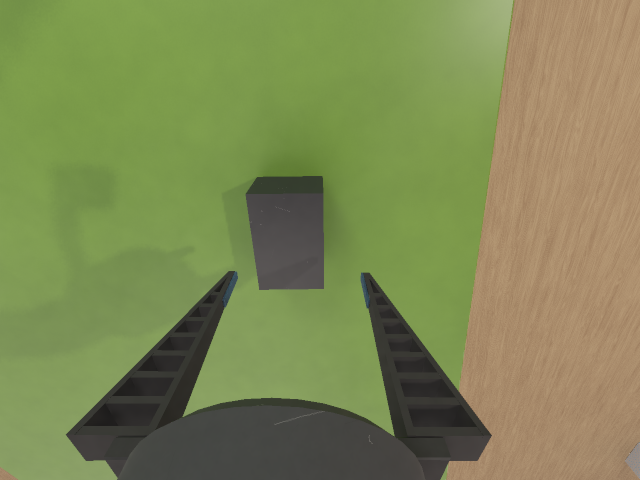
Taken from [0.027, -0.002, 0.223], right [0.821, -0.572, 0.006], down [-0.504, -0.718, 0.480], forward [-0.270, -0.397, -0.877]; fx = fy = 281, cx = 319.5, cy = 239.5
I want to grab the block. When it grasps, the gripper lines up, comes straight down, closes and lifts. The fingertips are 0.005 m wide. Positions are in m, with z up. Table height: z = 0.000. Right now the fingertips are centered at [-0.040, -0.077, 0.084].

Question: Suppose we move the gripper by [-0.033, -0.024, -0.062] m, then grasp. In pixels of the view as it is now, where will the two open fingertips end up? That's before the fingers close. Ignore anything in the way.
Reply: [246, 268] and [332, 269]

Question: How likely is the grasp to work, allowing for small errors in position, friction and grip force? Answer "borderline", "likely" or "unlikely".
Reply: likely

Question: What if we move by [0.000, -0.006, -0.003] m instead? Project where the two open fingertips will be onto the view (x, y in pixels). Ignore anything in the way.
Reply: [245, 278] and [364, 279]

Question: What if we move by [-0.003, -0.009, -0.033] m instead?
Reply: [253, 257] and [356, 258]

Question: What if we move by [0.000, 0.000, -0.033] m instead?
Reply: [248, 247] and [353, 248]

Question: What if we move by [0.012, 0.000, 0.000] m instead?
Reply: [253, 265] and [378, 266]

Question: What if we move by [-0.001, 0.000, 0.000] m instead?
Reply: [235, 275] and [358, 276]

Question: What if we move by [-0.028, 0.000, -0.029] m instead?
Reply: [218, 269] and [321, 270]

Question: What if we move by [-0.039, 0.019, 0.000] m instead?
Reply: [169, 284] and [290, 285]

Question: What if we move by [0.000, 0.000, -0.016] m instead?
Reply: [243, 260] and [357, 261]
